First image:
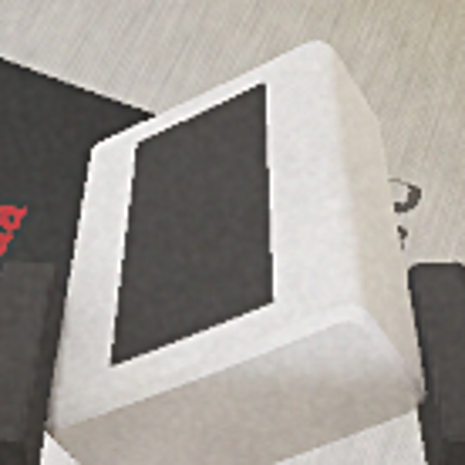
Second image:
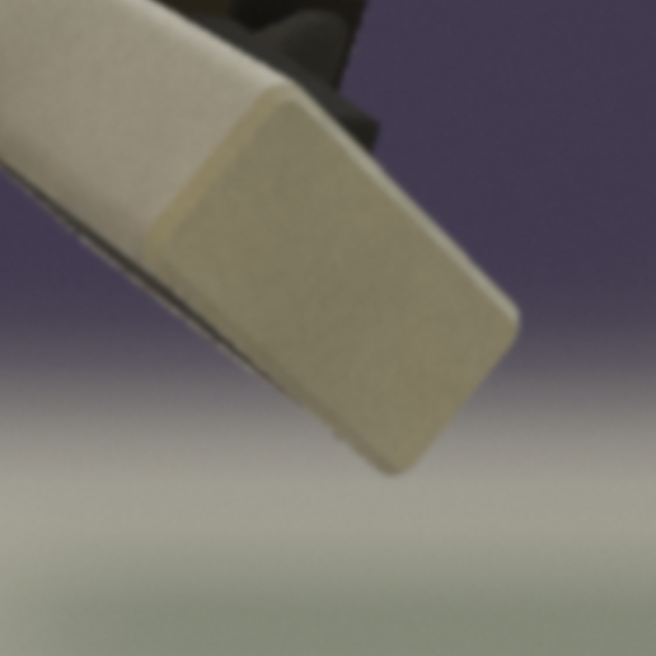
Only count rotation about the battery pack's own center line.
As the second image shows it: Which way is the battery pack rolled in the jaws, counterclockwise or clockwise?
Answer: Clockwise

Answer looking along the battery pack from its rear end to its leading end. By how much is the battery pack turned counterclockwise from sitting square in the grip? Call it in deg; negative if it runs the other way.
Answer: 30

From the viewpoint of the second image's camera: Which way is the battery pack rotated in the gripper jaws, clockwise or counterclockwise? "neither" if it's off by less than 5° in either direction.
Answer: Clockwise

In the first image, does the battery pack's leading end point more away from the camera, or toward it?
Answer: Away

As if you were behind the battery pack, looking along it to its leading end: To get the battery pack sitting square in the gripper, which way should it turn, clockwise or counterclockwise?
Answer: Clockwise
